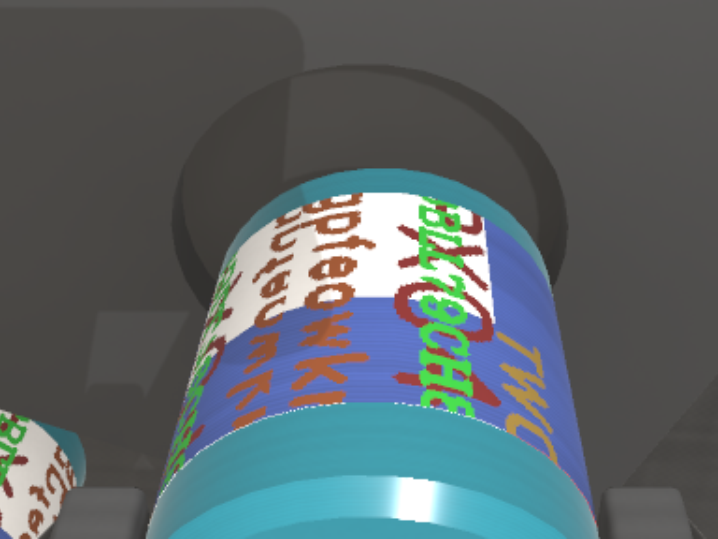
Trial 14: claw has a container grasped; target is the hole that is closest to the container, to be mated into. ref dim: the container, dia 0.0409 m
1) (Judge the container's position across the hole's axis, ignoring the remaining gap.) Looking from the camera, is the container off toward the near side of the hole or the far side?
Far side

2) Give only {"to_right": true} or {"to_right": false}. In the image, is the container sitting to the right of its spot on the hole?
{"to_right": true}
